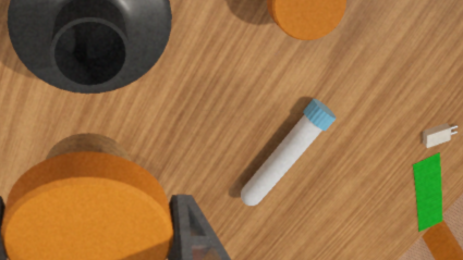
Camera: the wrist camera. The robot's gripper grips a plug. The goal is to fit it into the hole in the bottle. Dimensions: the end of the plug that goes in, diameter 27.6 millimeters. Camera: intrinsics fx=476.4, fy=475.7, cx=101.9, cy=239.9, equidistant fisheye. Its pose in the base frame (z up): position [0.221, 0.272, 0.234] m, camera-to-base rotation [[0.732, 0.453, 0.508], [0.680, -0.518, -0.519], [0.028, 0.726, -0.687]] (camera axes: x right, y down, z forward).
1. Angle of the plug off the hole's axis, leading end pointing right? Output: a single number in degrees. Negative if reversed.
1
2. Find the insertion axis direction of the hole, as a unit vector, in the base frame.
[0.00, 0.00, -1.00]
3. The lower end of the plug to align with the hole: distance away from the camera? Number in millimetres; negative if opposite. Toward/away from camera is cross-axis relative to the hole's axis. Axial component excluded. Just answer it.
0.2
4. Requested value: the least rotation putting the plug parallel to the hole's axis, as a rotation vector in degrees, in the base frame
[-1, 0, 0]
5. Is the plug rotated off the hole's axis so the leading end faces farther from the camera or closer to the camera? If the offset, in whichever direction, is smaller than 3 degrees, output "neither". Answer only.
neither
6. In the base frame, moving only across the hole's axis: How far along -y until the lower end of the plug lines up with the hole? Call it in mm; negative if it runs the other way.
-0.6
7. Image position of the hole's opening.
[90, 54]
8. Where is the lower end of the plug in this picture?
[87, 168]
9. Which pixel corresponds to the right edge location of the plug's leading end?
[131, 168]
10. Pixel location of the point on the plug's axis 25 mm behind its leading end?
[87, 237]
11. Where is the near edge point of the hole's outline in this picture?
[89, 21]
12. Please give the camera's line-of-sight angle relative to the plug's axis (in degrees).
39 degrees
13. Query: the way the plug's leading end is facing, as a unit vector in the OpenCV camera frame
[-0.01, -0.74, 0.68]
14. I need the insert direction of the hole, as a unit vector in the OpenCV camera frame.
[-0.03, -0.73, 0.69]
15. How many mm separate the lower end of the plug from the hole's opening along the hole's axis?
73.8 mm
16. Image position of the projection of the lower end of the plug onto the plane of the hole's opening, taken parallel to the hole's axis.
[87, 53]
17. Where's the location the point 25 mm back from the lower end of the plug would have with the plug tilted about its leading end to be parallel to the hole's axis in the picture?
[88, 236]
